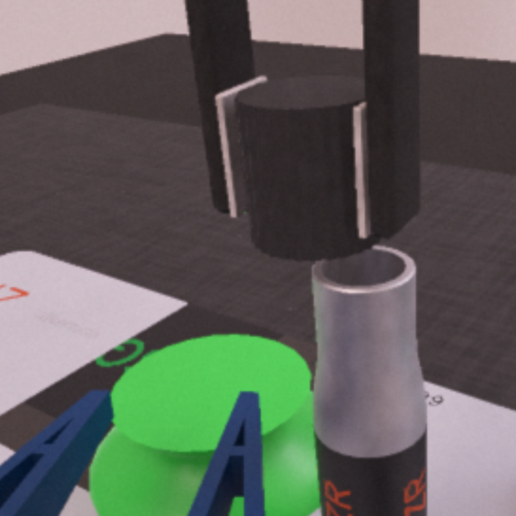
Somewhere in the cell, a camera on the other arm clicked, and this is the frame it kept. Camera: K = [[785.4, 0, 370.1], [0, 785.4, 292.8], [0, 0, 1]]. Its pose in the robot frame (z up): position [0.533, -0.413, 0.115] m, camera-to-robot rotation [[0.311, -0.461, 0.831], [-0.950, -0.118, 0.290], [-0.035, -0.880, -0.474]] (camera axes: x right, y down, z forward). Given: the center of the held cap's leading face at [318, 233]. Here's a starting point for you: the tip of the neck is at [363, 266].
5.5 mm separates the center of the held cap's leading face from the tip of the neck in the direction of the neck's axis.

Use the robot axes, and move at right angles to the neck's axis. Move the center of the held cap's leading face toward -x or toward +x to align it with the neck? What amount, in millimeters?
-x, 1 mm
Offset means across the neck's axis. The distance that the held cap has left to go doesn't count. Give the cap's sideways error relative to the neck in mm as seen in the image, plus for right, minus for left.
-8 mm
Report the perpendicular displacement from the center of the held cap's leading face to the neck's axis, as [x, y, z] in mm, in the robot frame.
[-1.4, -9.5, 0.0]
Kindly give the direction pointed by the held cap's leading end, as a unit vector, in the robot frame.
[-0.02, -0.01, -1.00]
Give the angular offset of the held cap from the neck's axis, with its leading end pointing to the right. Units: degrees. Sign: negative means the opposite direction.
0
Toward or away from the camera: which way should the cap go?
Toward the camera
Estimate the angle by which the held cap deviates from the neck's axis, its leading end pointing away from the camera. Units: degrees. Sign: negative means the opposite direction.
-1
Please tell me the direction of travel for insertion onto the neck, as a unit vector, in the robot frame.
[0.00, 0.00, -1.00]
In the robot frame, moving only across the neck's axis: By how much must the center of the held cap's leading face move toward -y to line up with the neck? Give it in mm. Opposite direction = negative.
9
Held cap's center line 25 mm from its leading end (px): [309, 106]
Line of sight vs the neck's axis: 64°
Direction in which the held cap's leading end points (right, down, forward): [0.04, 0.89, 0.46]
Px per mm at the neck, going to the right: 5.1
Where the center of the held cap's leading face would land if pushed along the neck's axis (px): [320, 258]
